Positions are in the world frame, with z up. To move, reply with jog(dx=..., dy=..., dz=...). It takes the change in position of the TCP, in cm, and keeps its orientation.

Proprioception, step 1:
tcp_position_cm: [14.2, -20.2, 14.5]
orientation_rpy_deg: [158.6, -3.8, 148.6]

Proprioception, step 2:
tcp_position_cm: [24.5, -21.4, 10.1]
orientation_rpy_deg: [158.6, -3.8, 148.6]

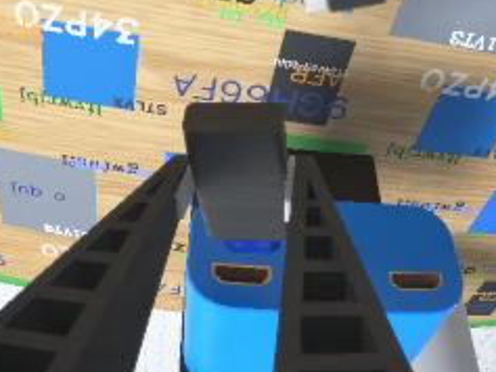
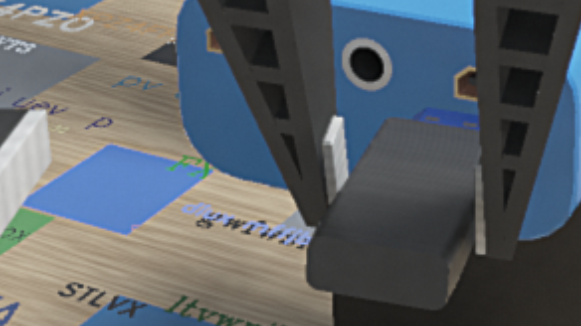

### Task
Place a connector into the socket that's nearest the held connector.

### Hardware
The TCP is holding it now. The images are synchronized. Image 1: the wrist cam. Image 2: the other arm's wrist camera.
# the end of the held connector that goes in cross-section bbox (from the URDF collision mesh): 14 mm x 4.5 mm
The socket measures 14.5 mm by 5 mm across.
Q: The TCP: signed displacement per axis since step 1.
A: [10.3, -1.2, -4.4]
